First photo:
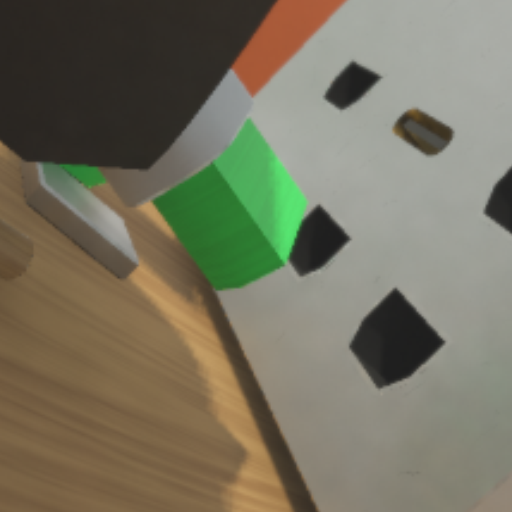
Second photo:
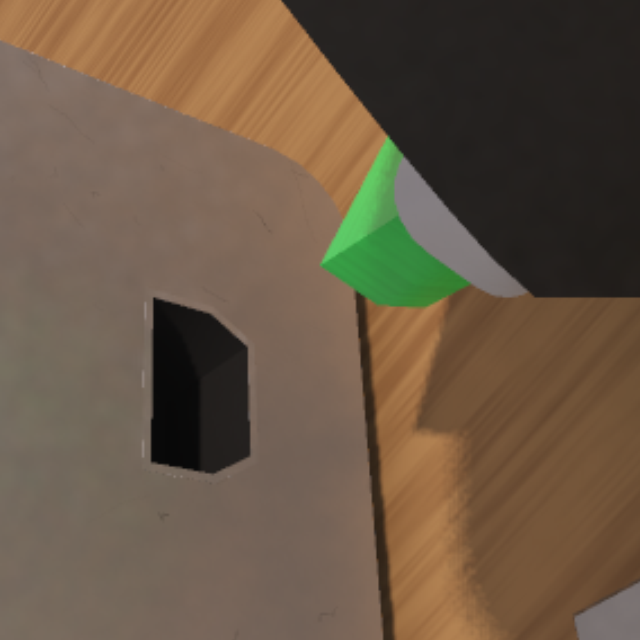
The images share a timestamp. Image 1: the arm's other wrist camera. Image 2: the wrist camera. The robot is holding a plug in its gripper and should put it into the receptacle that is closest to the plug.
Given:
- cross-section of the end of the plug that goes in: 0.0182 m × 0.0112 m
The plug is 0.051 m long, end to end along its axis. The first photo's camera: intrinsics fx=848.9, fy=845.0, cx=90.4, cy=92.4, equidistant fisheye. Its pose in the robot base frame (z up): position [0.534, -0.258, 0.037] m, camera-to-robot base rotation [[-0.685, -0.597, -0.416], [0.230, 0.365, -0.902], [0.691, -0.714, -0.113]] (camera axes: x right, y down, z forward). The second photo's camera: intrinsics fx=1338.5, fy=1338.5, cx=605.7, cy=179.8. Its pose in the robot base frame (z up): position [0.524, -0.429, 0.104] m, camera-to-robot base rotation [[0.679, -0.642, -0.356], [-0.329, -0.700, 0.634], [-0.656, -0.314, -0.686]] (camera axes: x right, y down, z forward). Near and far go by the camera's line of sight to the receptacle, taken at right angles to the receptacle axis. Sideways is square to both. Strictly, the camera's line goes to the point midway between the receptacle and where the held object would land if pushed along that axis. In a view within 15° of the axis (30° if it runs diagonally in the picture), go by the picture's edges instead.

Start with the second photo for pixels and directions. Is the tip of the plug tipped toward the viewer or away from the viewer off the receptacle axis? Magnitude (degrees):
Away, 15°
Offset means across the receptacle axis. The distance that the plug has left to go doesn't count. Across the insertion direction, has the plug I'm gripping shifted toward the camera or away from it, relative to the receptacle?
It has shifted away from the camera.
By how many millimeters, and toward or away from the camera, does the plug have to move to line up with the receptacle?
5 mm toward the camera.
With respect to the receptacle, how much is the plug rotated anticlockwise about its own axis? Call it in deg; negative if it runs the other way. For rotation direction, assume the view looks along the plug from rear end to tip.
-23
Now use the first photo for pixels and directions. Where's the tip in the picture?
(263, 250)
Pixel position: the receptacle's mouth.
(391, 340)
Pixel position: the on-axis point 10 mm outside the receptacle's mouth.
(353, 304)
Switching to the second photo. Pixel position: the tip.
(402, 226)
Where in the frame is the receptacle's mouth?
(201, 388)
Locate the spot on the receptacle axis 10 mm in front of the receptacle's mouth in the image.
(259, 349)
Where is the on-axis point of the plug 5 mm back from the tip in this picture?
(429, 209)
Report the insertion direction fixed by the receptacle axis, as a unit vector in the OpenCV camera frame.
[-0.73, 0.47, 0.49]
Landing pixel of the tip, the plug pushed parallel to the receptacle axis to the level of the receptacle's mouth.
(221, 351)
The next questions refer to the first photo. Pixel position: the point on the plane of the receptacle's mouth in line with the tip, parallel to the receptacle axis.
(391, 368)
